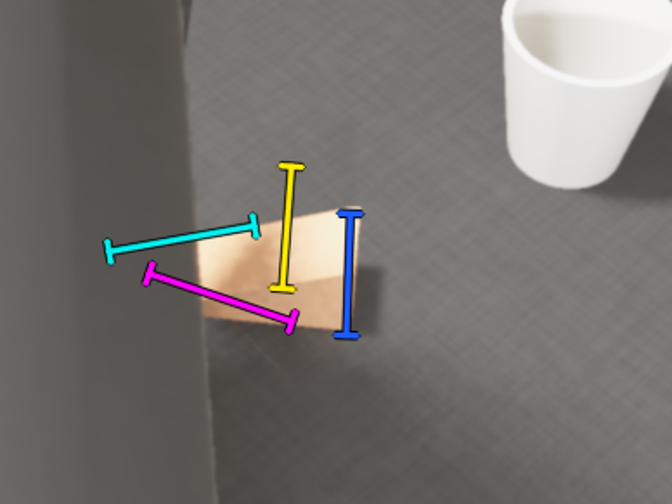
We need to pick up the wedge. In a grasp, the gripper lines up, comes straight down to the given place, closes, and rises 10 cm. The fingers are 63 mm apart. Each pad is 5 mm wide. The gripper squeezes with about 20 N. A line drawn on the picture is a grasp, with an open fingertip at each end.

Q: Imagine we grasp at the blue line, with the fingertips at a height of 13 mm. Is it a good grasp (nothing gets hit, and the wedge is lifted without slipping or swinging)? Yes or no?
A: Yes
